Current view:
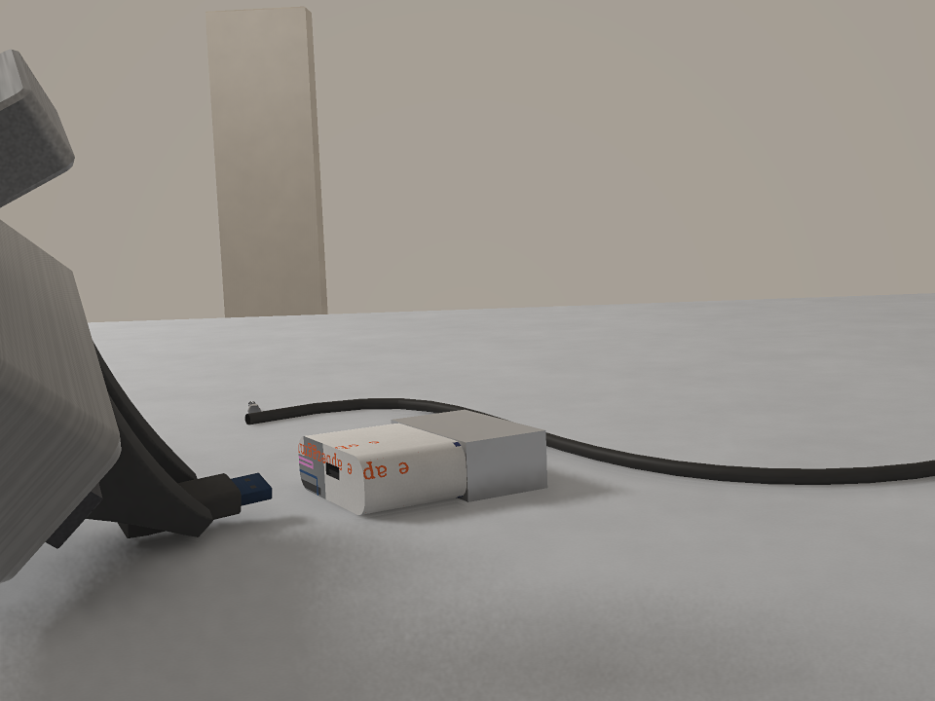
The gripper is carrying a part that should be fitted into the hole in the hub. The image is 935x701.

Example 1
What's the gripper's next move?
Tilt the part's back end 4° toward the top of the picture, pivoting on its tip. Turn it 17° anticlockwise, as seen from its back end. Move the part 1 mm toward the top of the picture. Then guide it straight in.
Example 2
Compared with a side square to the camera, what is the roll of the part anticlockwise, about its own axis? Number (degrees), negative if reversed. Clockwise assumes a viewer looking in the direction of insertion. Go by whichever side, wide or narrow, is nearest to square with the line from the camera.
-32
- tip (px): x=265, y=485
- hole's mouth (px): x=332, y=471
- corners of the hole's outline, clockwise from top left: x=325, y=461, x=339, y=467, x=339, y=480, x=326, y=474
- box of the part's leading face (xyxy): [258, 472, 272, 499]
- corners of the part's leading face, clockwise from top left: x=258, y=472, x=272, y=487, x=272, y=499, x=258, y=483
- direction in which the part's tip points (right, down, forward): [0.84, -0.15, 0.51]
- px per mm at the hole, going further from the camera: 1.1
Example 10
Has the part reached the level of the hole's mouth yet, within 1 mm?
no
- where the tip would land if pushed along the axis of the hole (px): x=333, y=474
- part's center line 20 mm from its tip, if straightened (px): x=209, y=494
